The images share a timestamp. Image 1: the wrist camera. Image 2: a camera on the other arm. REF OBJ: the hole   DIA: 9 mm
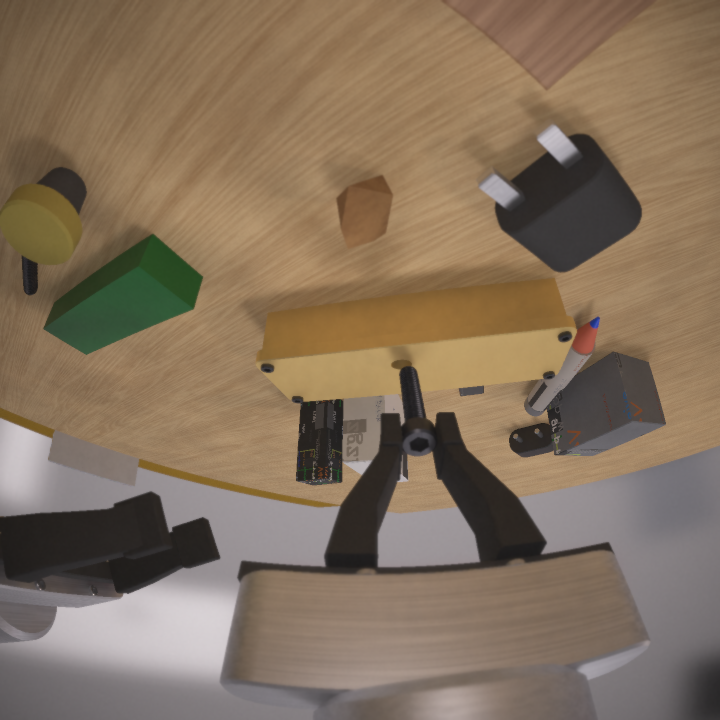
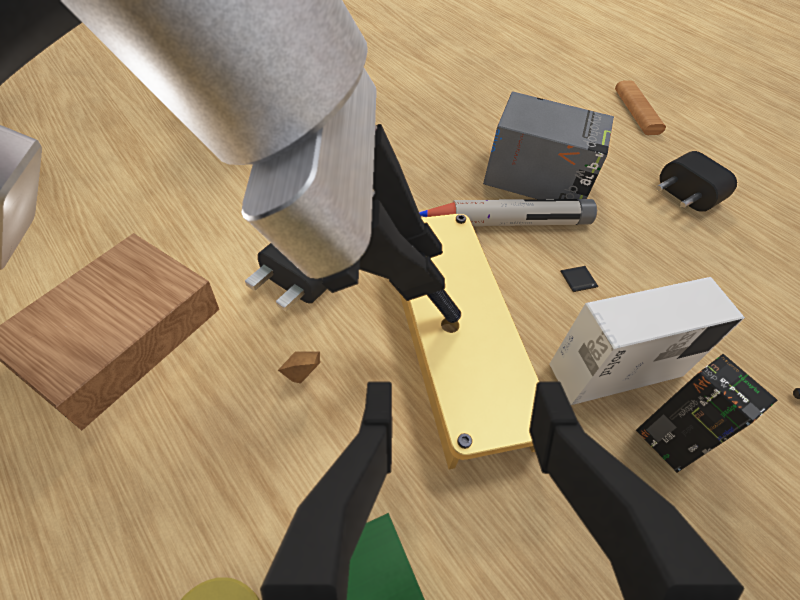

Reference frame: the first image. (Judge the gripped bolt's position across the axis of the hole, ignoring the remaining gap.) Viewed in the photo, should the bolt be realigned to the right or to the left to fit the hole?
Left

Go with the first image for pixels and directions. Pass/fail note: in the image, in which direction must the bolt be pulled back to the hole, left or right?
Left

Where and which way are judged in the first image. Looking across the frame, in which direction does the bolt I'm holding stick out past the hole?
To the right.

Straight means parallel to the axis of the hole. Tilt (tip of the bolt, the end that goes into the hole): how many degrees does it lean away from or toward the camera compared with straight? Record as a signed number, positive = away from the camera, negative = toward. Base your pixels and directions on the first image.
32°

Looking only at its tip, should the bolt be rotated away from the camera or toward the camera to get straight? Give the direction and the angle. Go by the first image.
Toward the camera, 32°

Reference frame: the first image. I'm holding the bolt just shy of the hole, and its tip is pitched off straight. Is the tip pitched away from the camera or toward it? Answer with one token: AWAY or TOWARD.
AWAY

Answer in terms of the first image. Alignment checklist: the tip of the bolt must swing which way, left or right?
right

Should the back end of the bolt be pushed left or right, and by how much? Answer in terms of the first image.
Left, 3°

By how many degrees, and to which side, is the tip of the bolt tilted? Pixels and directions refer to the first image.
3° to the left

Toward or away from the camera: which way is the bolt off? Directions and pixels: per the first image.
Away from the camera

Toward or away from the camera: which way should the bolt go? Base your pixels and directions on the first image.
Toward the camera

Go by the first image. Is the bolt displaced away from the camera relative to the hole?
Yes
